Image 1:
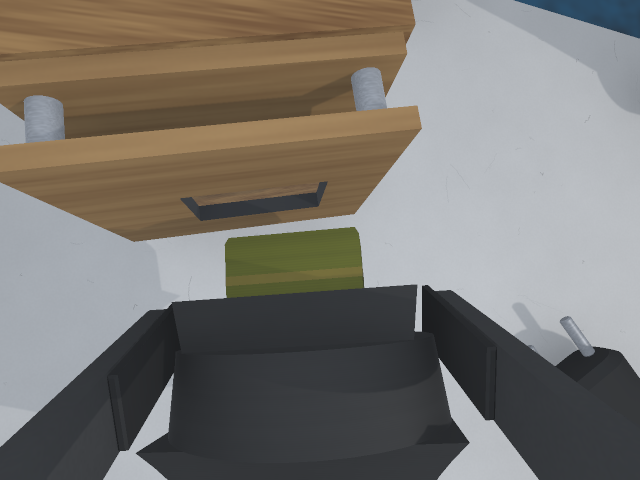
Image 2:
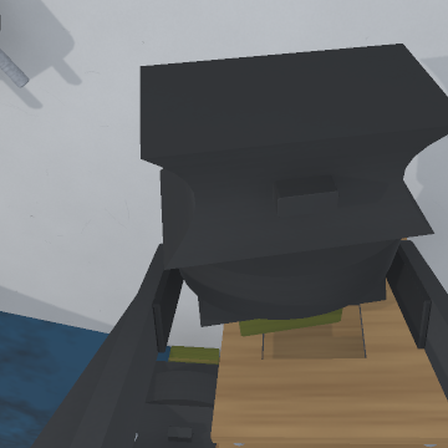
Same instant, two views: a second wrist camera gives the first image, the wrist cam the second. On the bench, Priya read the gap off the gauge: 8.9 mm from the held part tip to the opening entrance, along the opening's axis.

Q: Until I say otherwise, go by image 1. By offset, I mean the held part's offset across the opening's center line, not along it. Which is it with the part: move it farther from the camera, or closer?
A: Move it closer to the camera, 3 mm.
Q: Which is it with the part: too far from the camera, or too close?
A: Too far from the camera, 3 mm.
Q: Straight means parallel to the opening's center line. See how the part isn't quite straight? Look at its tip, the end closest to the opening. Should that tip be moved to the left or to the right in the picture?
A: Left
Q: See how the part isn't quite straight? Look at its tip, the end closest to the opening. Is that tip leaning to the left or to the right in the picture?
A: Right
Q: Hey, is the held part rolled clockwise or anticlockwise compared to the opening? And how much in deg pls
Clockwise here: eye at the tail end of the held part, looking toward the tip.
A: Anticlockwise, 12 deg
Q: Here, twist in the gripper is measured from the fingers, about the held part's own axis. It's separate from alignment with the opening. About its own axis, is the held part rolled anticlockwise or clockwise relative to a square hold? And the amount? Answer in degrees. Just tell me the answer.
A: Anticlockwise, 9 deg
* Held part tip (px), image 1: x=298, y=239
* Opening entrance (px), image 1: x=258, y=203
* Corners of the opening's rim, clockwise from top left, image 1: x=179, y=198, x=328, y=181, x=318, y=206, x=200, y=221
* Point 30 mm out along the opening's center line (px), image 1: x=275, y=340
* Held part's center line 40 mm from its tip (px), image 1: x=309, y=427
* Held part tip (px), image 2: x=284, y=302
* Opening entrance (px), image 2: x=312, y=327
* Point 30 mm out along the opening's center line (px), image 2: x=310, y=257
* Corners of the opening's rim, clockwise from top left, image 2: x=264, y=299, x=359, y=297, x=366, y=358, x=261, y=359
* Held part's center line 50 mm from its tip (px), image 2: x=289, y=161
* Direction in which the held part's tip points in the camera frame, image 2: [0.01, 0.72, 0.69]
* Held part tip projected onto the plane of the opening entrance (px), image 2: x=285, y=321
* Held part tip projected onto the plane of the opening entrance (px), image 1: x=293, y=201
